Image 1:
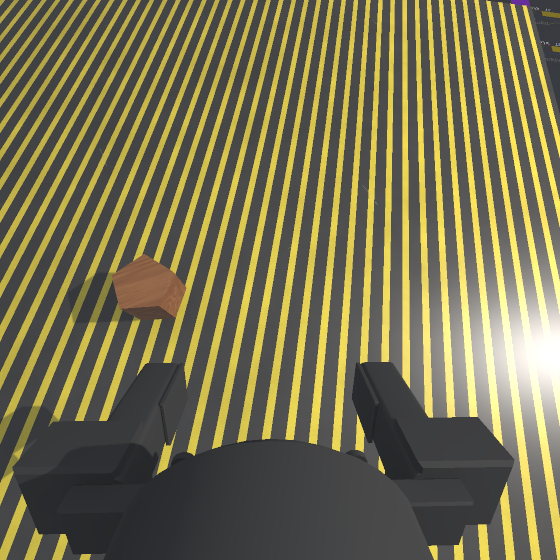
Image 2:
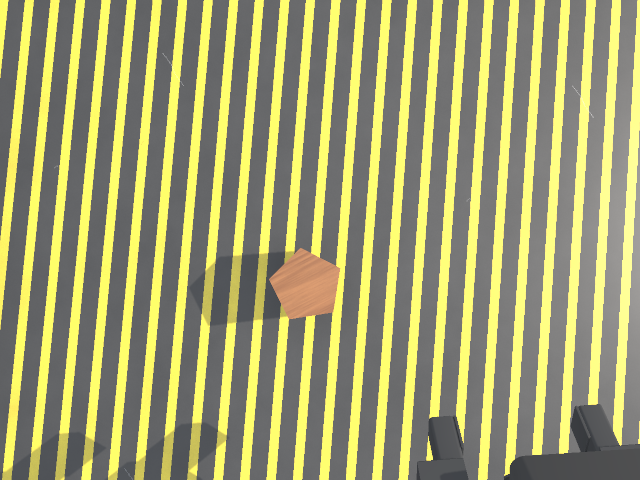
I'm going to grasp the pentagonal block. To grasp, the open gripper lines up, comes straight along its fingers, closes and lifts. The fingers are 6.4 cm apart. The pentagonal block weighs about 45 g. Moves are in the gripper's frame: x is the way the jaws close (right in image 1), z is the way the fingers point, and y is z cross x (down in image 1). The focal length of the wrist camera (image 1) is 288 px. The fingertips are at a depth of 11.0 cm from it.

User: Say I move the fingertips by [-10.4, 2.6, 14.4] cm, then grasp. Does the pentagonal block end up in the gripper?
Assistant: Yes.
